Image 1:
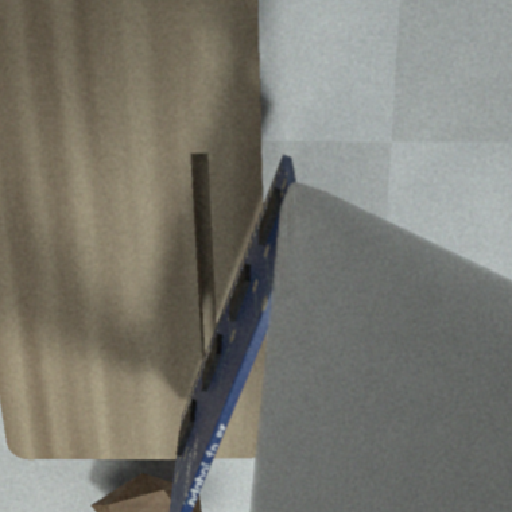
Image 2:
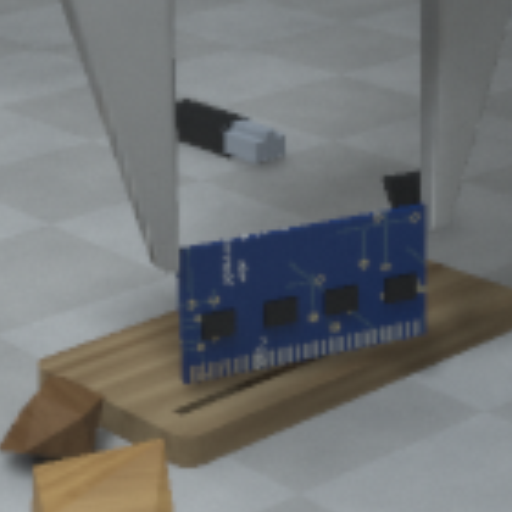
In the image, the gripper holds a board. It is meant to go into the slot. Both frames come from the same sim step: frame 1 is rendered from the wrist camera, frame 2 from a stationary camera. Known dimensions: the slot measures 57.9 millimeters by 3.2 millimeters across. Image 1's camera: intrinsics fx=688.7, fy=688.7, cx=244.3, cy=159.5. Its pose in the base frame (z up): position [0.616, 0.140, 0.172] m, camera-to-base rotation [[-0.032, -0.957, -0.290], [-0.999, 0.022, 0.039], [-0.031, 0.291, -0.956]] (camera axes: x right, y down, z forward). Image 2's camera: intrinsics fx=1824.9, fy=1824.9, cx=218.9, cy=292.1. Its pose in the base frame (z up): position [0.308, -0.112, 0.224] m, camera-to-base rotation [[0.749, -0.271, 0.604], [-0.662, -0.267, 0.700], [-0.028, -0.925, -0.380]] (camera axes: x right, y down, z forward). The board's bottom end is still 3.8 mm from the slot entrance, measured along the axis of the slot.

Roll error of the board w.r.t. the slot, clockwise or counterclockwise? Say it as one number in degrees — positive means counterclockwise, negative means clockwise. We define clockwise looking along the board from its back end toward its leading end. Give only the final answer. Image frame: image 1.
-21.1

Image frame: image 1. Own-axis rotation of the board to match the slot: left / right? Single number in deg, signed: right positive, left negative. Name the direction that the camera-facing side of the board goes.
-21.1

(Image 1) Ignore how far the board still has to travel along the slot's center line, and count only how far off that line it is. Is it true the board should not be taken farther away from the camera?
No

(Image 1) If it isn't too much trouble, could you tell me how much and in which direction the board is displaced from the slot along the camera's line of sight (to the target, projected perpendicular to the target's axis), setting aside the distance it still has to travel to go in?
4.2 mm toward the camera

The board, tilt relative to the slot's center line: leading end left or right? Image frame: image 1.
left

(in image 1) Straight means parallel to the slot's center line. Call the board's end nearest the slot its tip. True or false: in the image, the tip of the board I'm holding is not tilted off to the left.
False

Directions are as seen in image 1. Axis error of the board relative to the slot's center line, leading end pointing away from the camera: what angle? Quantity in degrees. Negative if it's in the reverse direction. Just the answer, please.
-2.0

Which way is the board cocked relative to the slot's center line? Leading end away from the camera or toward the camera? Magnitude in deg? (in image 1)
2.0° toward

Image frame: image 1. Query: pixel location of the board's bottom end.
[232, 293]

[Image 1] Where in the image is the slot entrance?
[207, 300]

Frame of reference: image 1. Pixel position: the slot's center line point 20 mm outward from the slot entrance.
[196, 361]

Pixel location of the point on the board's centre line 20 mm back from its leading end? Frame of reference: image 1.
[230, 360]

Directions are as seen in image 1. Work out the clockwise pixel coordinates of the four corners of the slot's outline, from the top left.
[190, 153], [208, 152], [221, 430], [206, 430]

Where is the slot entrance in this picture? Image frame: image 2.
[278, 371]

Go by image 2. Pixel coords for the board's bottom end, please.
[306, 358]

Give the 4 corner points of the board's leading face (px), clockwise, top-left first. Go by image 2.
[185, 381], [418, 332], [422, 335], [188, 384]

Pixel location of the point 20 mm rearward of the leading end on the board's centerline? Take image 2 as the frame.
[304, 273]

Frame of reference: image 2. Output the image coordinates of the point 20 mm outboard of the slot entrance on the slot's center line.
[277, 286]

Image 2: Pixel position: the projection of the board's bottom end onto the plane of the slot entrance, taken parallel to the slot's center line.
[306, 374]

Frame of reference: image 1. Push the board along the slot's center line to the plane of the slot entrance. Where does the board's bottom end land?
[233, 284]

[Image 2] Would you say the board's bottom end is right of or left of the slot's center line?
right
